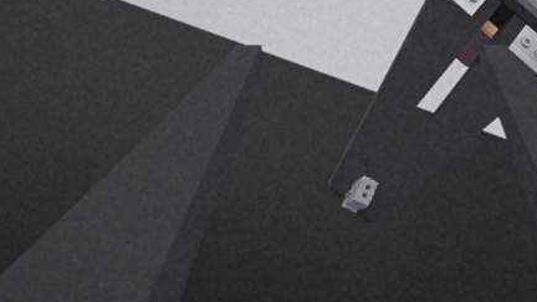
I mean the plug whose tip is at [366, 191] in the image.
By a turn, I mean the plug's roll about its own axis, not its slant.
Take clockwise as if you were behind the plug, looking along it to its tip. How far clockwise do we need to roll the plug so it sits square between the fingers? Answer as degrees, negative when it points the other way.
-15

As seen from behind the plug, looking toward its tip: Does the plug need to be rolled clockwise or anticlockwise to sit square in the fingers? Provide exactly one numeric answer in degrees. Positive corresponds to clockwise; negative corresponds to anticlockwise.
-15

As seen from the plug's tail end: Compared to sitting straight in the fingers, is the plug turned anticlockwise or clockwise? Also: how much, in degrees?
15° clockwise

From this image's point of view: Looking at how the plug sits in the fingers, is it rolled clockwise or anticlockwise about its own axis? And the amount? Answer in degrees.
15° anticlockwise
